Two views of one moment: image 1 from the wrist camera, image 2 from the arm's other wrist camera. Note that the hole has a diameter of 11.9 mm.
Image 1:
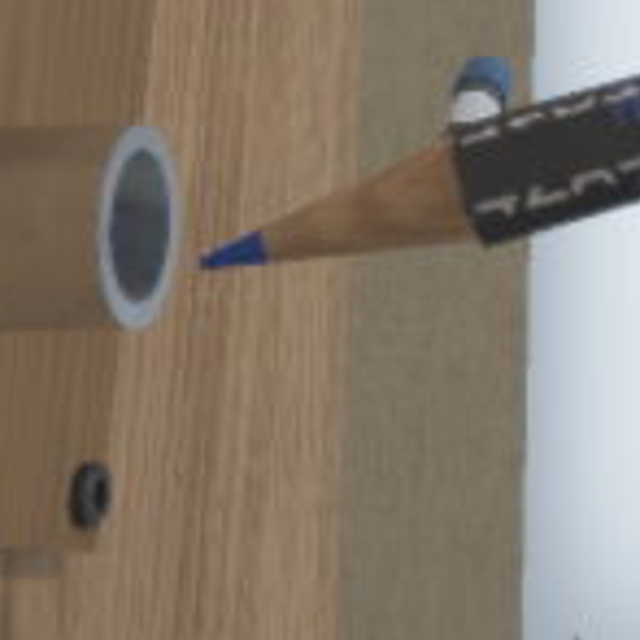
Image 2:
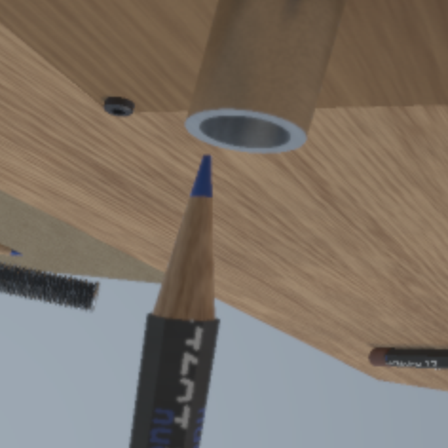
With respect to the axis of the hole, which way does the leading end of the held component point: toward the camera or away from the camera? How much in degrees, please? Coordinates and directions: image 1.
toward, 2°
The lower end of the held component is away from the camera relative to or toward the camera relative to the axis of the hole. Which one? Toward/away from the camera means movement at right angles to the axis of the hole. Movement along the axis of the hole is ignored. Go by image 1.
away
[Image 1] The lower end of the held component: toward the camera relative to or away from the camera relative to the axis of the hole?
away
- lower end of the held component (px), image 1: (201,264)
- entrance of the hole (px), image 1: (141,225)
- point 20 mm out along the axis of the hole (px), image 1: (397,221)
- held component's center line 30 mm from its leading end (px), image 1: (571,157)
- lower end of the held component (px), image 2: (207,154)
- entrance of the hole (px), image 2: (244,132)
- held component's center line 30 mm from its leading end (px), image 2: (174,373)
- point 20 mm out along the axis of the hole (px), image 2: (203,279)
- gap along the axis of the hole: 3.9 mm
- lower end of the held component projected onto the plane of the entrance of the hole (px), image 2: (215,125)
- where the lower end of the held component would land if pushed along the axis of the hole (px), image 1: (152,265)
